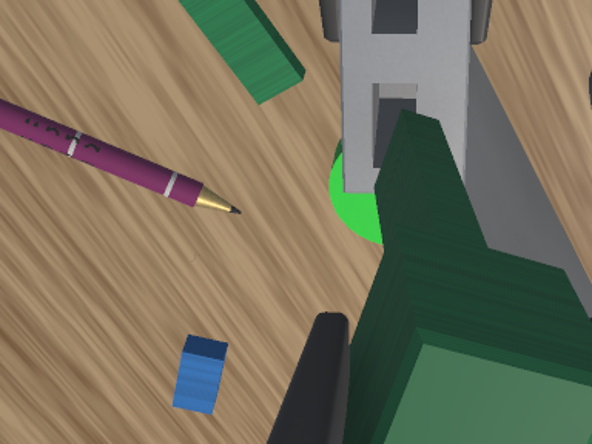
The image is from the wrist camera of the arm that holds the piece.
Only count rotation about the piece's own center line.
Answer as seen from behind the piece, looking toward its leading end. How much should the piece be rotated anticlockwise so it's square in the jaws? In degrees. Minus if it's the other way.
+19
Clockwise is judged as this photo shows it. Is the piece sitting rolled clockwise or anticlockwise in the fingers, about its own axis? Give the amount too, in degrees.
clockwise, 19°
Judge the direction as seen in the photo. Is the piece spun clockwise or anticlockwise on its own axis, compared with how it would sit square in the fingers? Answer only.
clockwise
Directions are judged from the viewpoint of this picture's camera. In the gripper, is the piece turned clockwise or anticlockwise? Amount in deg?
clockwise, 19°
